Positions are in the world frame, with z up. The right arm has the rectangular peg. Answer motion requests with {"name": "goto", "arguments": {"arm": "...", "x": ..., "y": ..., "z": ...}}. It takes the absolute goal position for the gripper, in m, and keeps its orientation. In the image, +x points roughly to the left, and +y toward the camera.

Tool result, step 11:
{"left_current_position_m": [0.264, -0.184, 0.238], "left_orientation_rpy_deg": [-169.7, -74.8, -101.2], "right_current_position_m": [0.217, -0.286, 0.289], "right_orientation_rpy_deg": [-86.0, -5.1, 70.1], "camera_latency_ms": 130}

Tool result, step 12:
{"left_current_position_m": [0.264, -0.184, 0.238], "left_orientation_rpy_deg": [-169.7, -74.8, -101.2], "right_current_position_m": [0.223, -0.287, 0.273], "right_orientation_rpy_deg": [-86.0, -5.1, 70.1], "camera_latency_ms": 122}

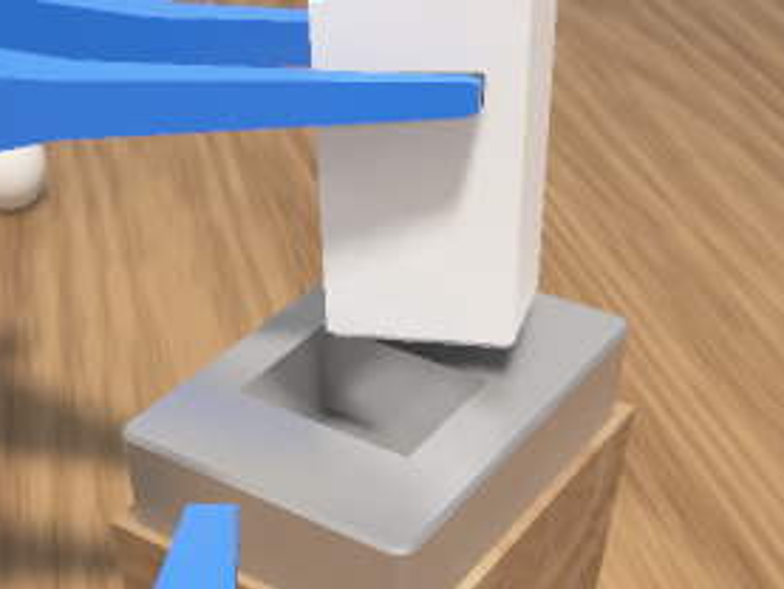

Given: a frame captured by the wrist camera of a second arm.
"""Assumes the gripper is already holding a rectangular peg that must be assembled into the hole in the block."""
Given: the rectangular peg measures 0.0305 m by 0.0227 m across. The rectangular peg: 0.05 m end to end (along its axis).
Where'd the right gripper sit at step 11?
[0.217, -0.286, 0.289]
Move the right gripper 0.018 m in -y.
{"name": "goto", "arguments": {"arm": "right", "x": 0.223, "y": -0.305, "z": 0.273}}
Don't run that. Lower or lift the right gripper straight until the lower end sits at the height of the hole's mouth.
{"name": "goto", "arguments": {"arm": "right", "x": 0.223, "y": -0.287, "z": 0.270}}
